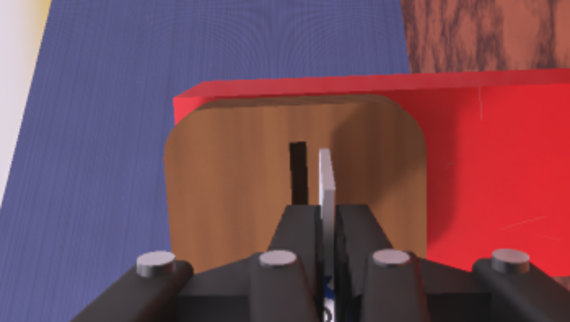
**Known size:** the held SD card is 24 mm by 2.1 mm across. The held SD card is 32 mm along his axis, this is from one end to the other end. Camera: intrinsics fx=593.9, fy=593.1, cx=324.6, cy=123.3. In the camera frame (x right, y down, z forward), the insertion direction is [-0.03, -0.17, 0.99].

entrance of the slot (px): (300, 198)
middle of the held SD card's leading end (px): (324, 202)
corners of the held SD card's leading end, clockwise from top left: (319, 148), (329, 148), (328, 254), (319, 254)
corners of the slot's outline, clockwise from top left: (289, 142), (306, 141), (310, 252), (293, 252)
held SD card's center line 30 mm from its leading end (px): (328, 255)
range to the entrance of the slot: 13.4 cm
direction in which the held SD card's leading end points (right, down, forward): [-0.03, -0.17, 0.99]
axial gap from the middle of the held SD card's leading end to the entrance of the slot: 3.8 mm
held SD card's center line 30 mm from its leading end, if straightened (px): (328, 255)
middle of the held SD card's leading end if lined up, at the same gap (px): (299, 203)
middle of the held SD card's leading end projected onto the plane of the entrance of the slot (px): (323, 197)

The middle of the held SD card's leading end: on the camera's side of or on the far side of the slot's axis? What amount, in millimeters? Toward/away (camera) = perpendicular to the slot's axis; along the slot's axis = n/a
camera's side, 0.1 mm

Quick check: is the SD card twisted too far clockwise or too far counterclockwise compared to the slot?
clockwise

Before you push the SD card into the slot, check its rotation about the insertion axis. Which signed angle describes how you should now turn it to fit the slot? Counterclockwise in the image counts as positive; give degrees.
+2°
